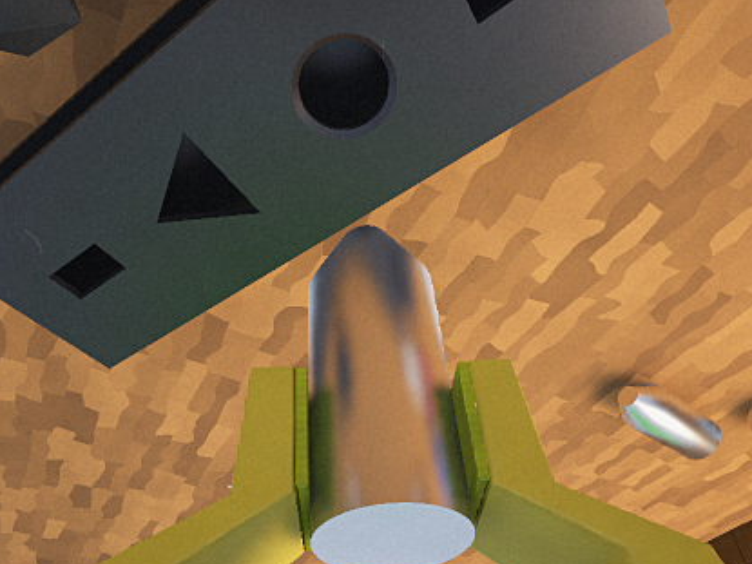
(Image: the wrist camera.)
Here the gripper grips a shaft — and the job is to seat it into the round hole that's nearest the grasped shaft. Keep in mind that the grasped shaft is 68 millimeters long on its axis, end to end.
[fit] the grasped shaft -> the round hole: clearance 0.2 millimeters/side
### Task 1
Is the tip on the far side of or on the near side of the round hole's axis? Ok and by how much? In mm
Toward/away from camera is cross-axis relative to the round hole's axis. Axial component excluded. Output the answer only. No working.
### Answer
near side, 0.8 mm
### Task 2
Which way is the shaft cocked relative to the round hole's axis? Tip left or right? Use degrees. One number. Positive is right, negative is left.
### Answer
+1
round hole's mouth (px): [344, 89]
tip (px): [365, 246]
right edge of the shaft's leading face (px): [390, 243]
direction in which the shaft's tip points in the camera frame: [-0.04, -0.81, 0.58]
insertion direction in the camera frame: [-0.06, -0.80, 0.59]
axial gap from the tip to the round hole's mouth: 67.6 mm
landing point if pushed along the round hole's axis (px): [347, 86]
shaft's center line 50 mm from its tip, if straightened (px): [387, 439]
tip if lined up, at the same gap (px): [361, 249]
